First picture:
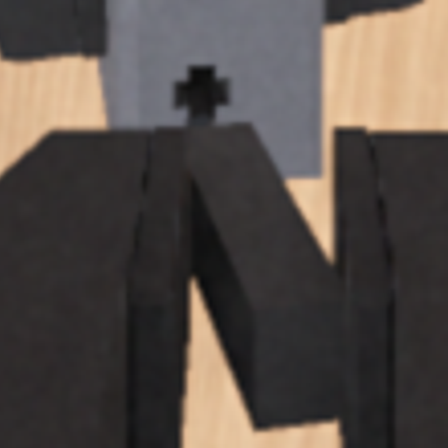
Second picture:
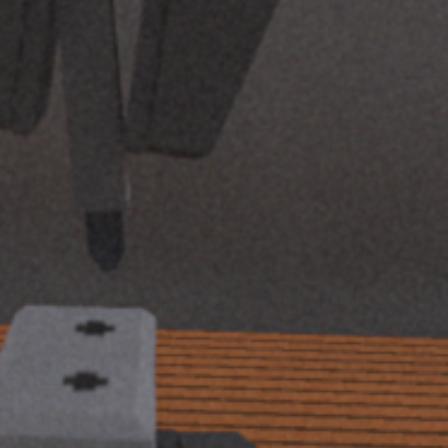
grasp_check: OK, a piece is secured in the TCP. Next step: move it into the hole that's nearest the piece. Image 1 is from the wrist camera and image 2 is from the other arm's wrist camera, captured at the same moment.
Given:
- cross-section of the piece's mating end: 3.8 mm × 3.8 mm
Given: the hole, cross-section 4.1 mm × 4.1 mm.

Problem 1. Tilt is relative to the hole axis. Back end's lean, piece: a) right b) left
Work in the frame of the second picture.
b
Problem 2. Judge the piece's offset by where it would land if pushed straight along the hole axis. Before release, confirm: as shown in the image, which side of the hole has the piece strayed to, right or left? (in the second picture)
Right
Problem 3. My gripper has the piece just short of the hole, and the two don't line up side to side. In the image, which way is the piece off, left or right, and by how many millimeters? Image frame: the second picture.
Right, 1.5 mm
